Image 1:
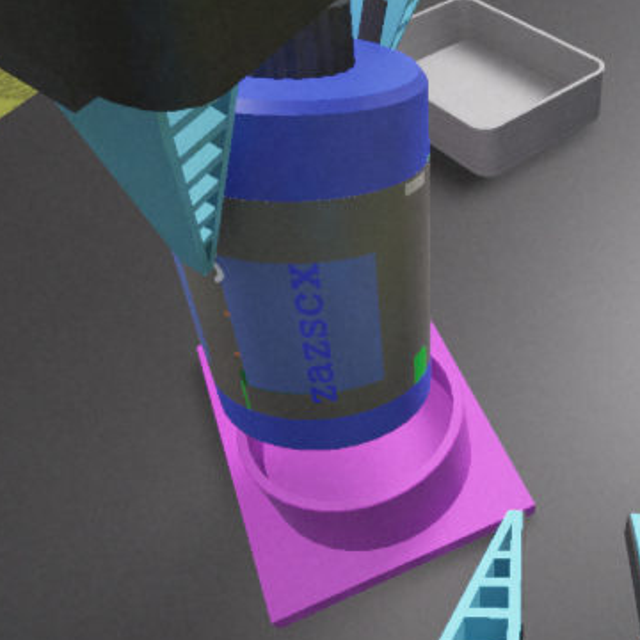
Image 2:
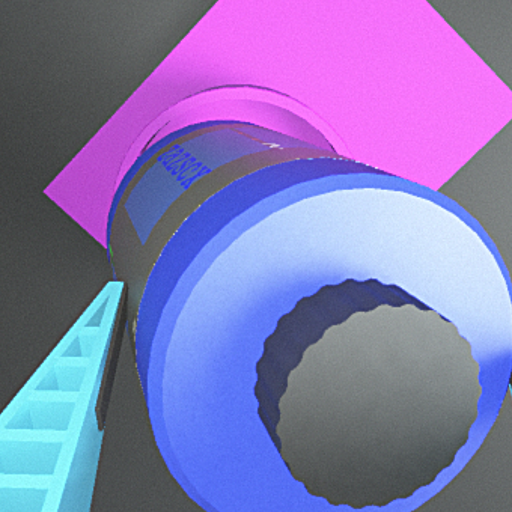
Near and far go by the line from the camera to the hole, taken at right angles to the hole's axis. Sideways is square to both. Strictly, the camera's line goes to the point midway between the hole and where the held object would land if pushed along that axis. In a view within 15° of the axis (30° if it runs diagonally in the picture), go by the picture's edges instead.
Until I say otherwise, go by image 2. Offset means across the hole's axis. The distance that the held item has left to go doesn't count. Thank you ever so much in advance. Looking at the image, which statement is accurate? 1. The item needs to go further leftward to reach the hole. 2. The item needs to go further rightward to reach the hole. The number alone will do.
2
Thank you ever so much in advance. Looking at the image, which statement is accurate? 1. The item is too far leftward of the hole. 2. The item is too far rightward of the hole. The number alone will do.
1
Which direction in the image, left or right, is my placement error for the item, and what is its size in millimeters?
Left, 4.8 mm
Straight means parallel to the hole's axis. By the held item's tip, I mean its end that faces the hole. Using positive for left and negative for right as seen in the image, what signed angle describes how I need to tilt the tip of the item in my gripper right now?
-15°
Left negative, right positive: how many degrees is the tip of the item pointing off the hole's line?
-15°
